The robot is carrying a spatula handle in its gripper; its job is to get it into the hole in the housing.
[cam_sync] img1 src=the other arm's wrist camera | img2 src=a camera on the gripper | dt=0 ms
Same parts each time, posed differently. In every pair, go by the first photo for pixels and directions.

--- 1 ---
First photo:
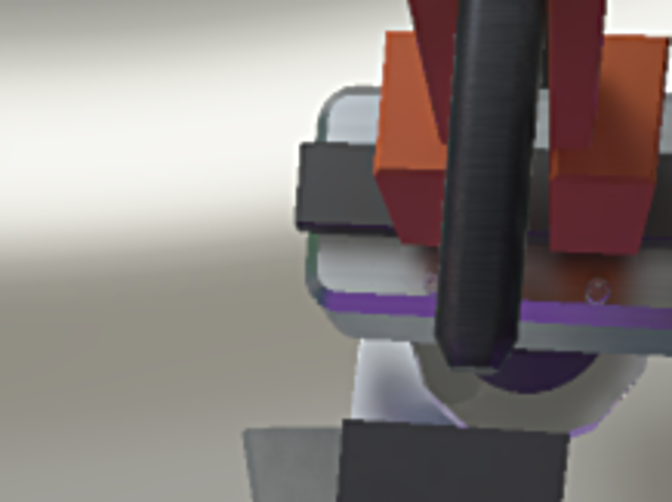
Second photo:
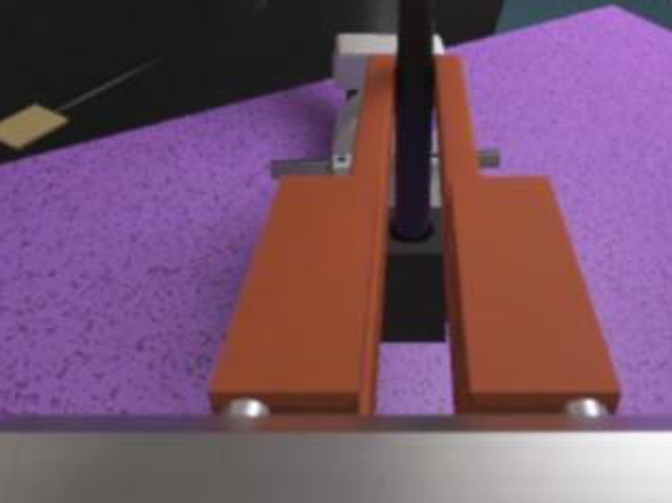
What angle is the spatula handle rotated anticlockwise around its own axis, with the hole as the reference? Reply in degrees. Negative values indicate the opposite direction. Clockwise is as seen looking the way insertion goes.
+0.9
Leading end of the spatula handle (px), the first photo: x=473, y=370
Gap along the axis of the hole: 10.2 mm

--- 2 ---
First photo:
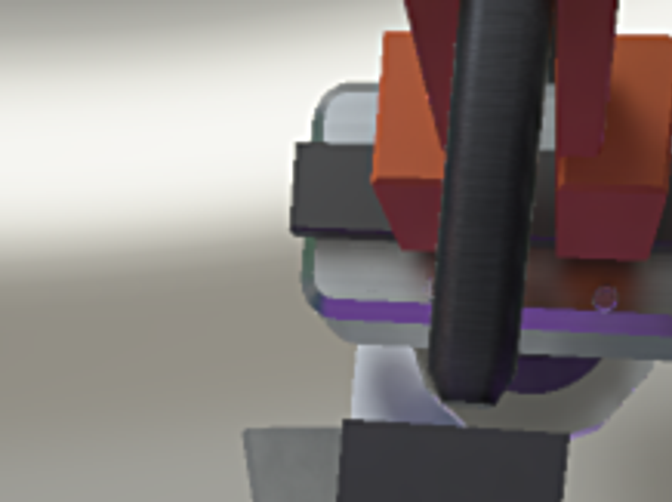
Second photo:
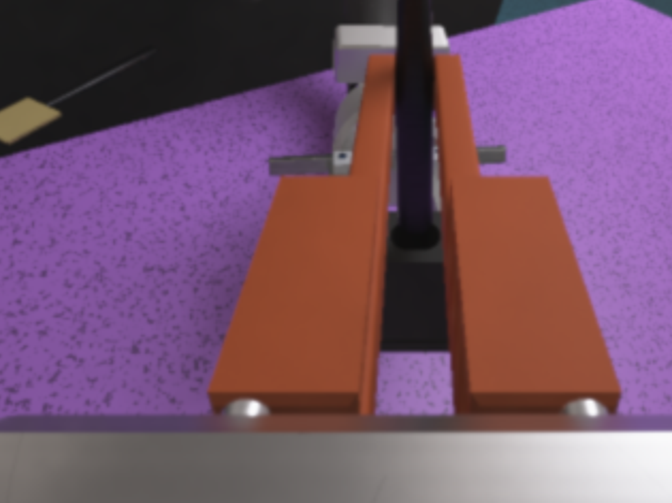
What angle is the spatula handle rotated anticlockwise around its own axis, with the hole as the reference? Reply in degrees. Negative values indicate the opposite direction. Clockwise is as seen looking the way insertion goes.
0.0
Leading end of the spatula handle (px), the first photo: x=467, y=405
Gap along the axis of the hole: 4.2 mm

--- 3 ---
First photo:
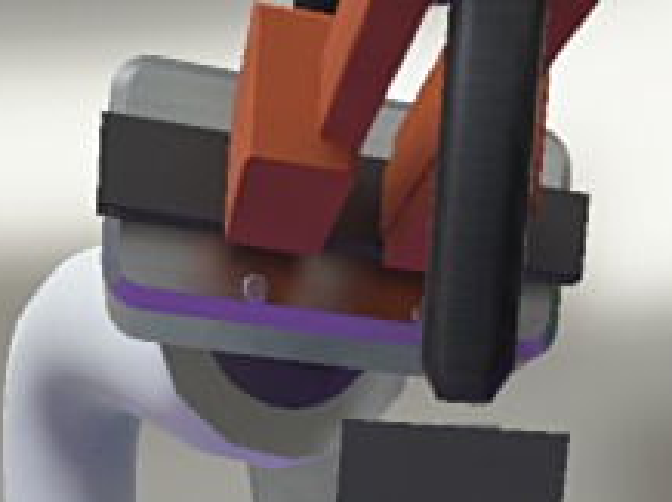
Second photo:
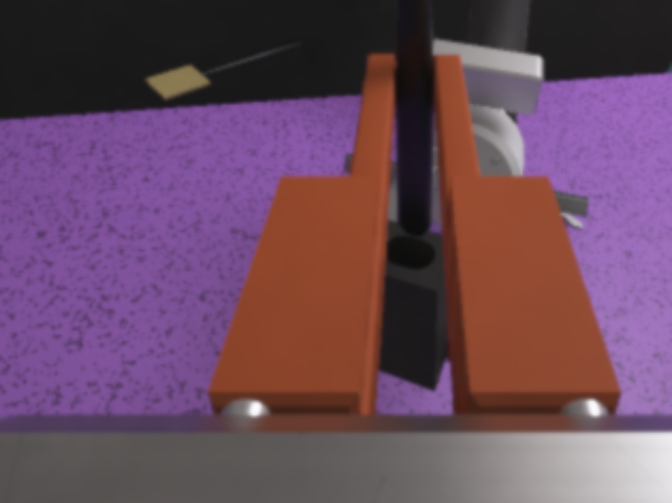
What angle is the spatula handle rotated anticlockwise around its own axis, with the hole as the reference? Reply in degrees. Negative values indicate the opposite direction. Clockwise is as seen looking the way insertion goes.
+1.2
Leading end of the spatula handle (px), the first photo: x=464, y=400
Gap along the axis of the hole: 3.7 mm

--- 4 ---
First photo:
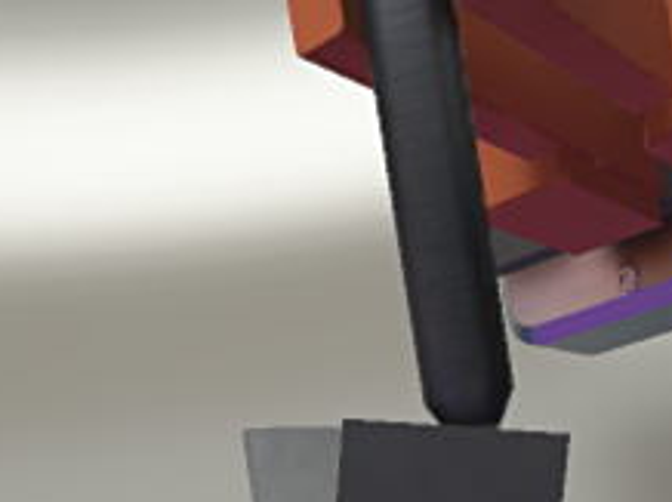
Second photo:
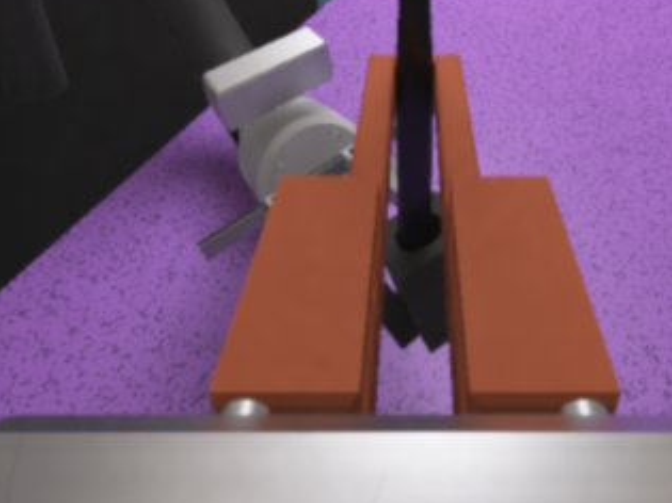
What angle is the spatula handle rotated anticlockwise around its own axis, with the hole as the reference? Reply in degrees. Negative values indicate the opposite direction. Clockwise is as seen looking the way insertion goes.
-5.8
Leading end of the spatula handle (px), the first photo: x=474, y=429
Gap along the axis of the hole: 1.0 mm

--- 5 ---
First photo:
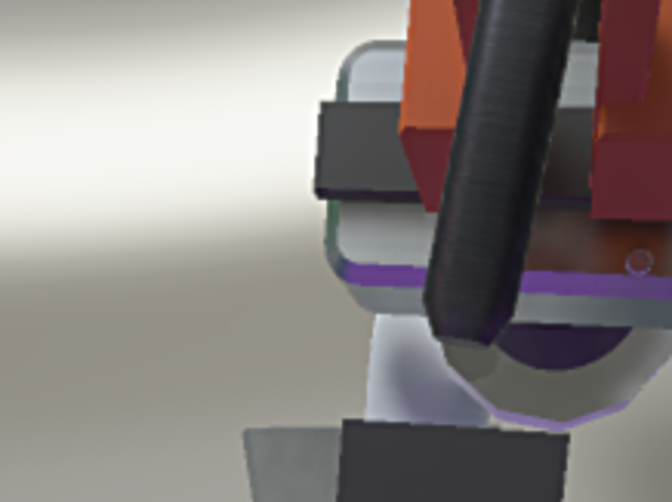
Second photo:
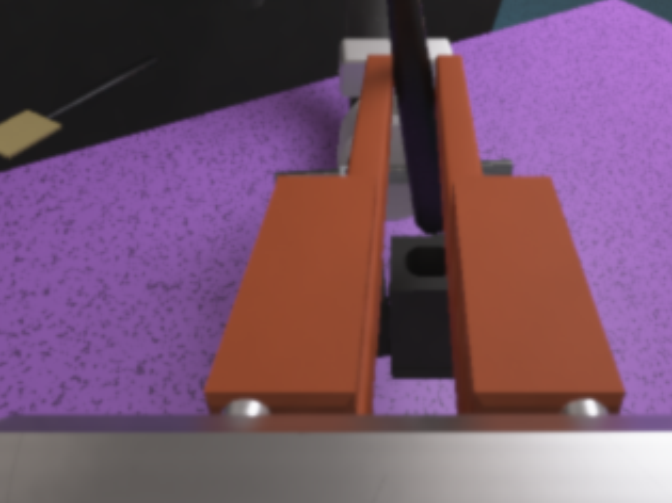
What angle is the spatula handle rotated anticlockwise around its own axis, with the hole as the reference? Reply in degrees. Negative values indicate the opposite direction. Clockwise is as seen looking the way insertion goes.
-0.5
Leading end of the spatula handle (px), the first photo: x=460, y=342
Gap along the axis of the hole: 10.5 mm

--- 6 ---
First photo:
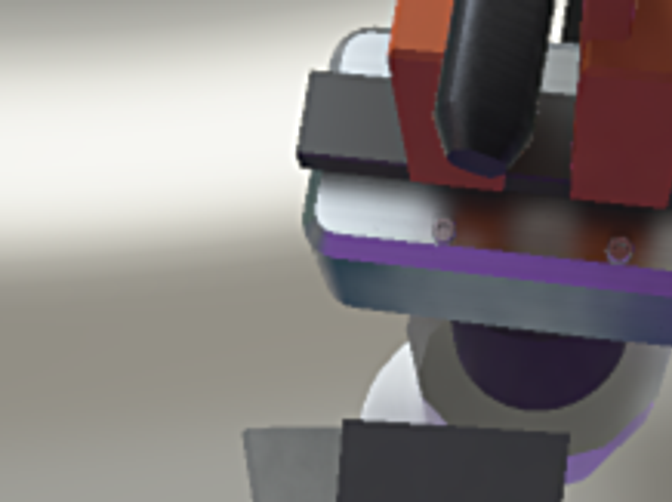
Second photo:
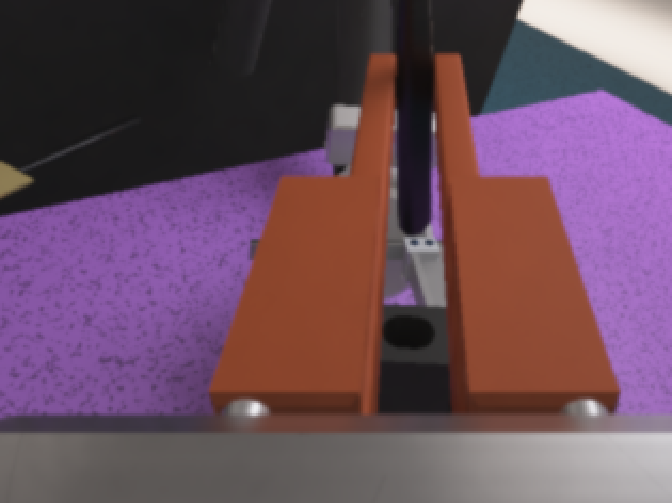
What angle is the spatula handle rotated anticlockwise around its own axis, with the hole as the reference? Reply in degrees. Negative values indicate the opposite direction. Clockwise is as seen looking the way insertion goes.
+27.9
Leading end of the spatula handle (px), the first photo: x=476, y=163
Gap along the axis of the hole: 27.2 mm
